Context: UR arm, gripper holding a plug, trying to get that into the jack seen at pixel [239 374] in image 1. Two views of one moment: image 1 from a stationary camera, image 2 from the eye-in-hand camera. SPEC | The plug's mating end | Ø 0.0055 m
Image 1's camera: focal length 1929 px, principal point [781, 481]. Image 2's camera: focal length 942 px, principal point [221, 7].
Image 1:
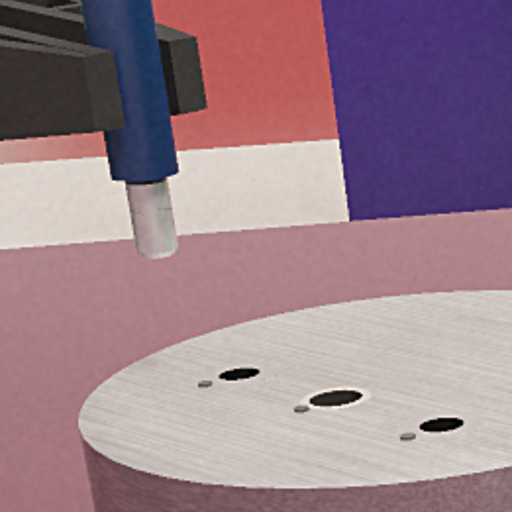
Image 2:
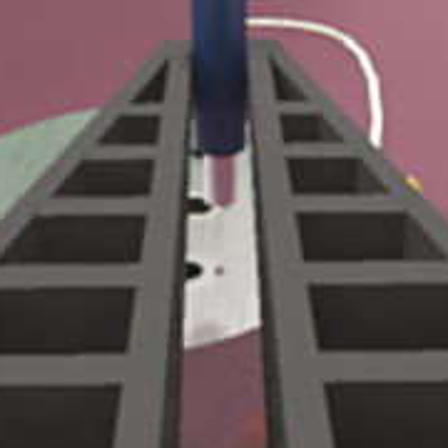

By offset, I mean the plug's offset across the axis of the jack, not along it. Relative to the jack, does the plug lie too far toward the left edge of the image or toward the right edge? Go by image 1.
It lies too far toward the left edge.

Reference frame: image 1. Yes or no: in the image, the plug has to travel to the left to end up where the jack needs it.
No

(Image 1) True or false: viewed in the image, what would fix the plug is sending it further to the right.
True
